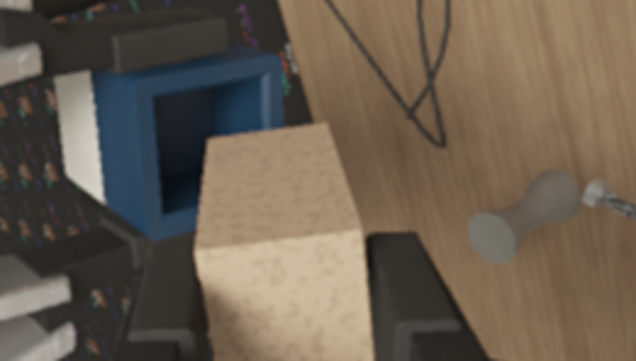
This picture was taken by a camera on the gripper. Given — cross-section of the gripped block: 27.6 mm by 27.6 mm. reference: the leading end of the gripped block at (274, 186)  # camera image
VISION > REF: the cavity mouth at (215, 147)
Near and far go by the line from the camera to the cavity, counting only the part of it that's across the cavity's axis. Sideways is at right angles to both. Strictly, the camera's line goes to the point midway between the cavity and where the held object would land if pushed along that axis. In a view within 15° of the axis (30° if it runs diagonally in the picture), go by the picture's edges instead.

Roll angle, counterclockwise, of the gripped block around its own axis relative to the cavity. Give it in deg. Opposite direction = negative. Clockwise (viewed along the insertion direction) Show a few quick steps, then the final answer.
Across its tip, its midline runs from (217, 193) to (332, 178)
Matched to the cavity, that would run from (216, 188) to (333, 184)
So it's rolled about 6° counterclockwise
So: 6
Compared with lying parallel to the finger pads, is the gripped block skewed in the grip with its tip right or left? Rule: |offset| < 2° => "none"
none
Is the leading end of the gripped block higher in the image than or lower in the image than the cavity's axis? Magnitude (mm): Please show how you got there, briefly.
Tip at (274, 186), cavity at (215, 147)
Gap along the axis ≈ 27.4 mm
Pushed straight in, it lands at (215, 155)
Its miss has a component of 6.8 px down in the image
Scale that way ≈ 3.82 px/mm
Offset = 6.8 / 3.82 = 1.8 mm
So: Lower, 1.8 mm
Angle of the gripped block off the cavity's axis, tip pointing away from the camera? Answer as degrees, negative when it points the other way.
28
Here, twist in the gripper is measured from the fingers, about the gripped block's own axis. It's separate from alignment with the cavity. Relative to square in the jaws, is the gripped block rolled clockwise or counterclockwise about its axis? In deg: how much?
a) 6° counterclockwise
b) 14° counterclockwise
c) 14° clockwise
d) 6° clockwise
a
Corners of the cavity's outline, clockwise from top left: (157, 99), (264, 78), (266, 189), (166, 217)
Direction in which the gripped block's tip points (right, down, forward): [0.00, -0.38, 0.93]
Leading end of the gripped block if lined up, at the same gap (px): (275, 177)
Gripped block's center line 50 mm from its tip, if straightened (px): (422, 263)
